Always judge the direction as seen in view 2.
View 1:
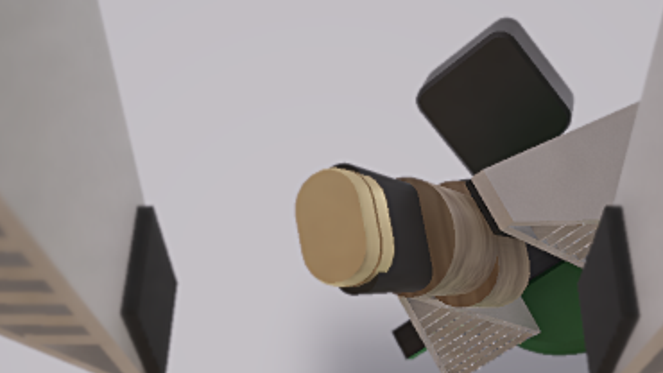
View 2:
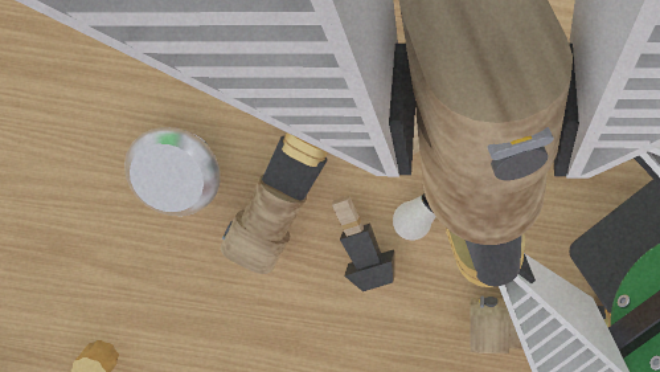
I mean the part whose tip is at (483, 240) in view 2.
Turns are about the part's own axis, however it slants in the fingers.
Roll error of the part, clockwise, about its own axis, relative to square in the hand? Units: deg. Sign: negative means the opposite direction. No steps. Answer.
-19

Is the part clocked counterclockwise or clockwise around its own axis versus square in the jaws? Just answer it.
counterclockwise
